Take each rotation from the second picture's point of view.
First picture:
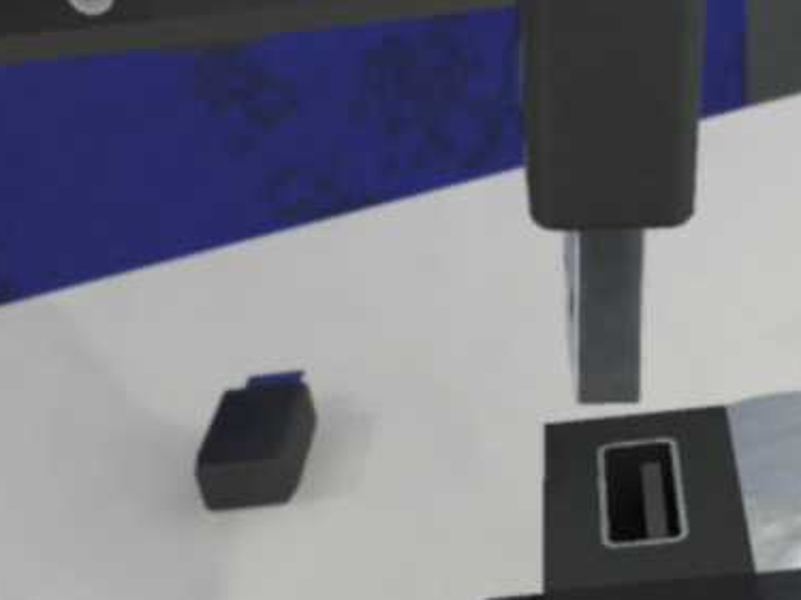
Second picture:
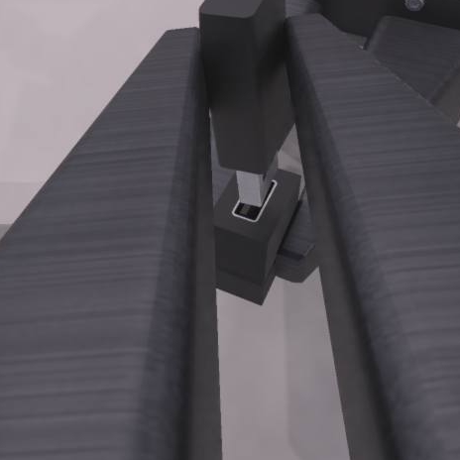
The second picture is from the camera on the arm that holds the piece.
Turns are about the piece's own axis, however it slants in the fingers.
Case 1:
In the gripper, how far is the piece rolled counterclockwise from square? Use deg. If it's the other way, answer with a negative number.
-23

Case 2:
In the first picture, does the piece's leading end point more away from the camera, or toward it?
away

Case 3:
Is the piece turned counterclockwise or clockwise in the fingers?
clockwise
